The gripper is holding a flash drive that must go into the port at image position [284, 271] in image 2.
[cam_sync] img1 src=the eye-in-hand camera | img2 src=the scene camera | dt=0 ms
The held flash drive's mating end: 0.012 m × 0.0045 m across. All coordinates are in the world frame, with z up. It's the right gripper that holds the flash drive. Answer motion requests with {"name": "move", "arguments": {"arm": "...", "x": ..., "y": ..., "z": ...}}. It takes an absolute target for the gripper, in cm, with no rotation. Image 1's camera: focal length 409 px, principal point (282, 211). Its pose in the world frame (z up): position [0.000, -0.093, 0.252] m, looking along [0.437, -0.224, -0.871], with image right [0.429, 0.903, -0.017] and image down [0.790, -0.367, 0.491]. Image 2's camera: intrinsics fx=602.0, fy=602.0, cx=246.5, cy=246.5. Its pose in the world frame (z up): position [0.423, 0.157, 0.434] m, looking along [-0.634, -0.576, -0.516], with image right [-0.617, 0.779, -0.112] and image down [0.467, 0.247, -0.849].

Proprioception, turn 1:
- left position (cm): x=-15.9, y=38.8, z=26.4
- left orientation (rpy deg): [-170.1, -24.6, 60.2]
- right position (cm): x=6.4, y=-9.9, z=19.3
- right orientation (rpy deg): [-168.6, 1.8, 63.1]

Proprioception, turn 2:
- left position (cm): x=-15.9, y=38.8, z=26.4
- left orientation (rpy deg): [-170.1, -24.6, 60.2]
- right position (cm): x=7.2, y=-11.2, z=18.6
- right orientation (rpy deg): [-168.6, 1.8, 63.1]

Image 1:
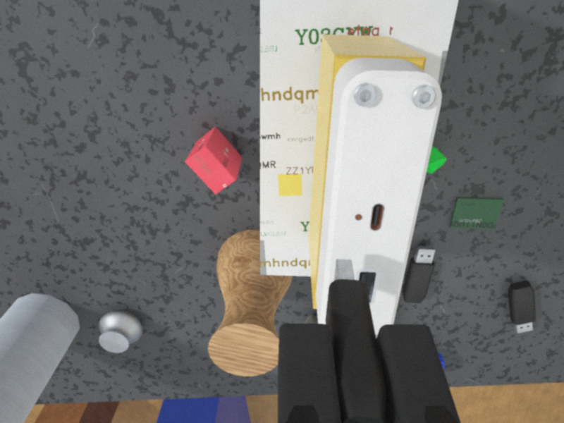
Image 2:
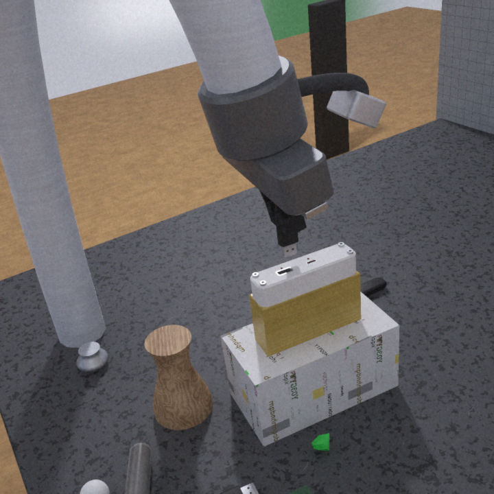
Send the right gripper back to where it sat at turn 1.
{"name": "move", "arguments": {"arm": "right", "x": 6.4, "y": -9.9, "z": 19.3}}
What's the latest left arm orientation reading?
[-170.1, -24.6, 60.2]
